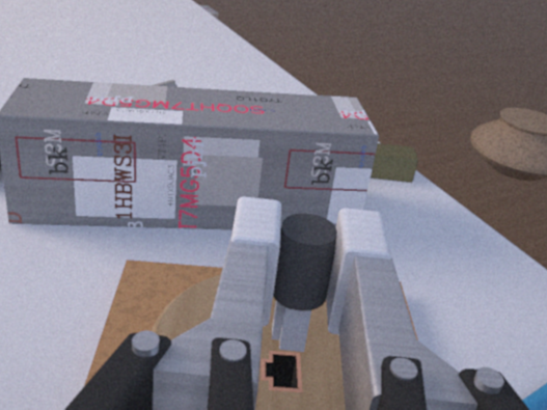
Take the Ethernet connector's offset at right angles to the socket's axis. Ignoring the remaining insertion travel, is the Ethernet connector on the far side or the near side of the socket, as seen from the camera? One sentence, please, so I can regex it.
It is on the near side.
